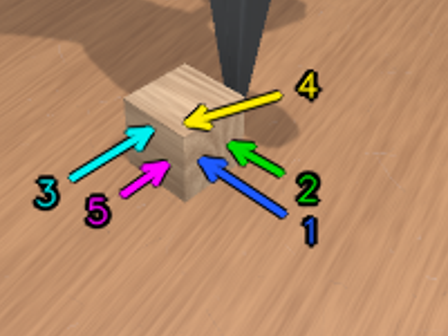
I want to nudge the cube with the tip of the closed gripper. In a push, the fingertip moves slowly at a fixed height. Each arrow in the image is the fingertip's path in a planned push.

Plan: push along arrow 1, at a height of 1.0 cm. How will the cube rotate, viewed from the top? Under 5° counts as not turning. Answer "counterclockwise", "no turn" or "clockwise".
no turn
